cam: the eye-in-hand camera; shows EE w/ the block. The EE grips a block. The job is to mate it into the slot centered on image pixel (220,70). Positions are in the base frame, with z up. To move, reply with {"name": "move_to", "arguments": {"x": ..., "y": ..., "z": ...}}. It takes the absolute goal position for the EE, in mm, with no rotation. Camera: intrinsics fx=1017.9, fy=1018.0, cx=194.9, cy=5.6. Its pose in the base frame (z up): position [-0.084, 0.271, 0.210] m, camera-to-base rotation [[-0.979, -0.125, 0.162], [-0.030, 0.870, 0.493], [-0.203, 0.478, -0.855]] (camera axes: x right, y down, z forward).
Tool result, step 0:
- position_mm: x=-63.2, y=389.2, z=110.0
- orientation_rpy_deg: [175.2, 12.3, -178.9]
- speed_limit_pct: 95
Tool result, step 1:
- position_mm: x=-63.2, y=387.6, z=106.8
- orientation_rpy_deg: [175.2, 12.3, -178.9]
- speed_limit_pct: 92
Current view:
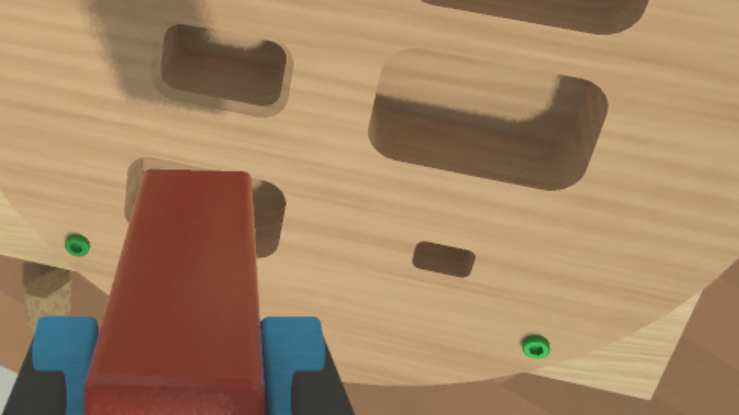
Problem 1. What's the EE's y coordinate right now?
387.6 mm
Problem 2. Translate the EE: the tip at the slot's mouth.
{"name": "move_to", "arguments": {"x": -62.8, "y": 373.1, "z": 80.1}}
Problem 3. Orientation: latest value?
[175.2, 12.3, -178.9]
